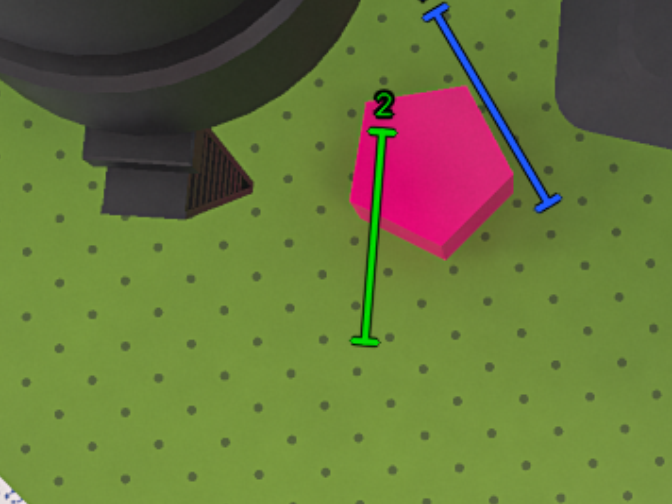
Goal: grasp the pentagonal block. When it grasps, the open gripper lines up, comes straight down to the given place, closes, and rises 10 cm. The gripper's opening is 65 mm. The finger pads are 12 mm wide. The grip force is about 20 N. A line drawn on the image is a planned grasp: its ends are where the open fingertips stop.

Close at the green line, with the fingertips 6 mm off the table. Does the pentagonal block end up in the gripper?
No
